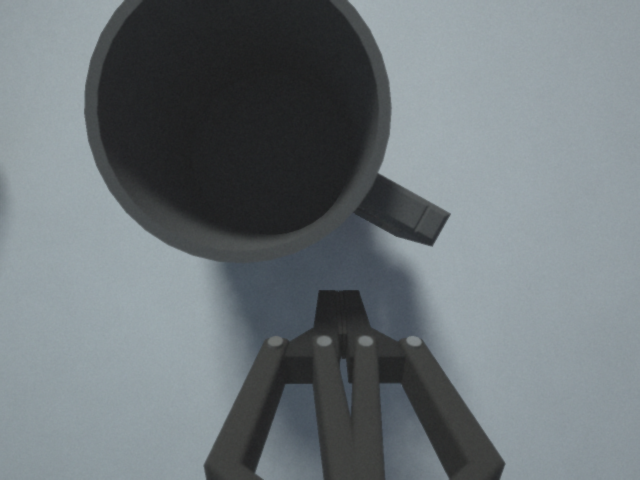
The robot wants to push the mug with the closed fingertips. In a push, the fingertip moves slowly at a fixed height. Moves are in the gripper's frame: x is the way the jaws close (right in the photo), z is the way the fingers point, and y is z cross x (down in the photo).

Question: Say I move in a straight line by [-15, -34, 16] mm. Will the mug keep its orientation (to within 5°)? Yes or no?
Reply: Yes

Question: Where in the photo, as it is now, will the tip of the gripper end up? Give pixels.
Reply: [299, 204]

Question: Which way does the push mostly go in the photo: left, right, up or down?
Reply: up
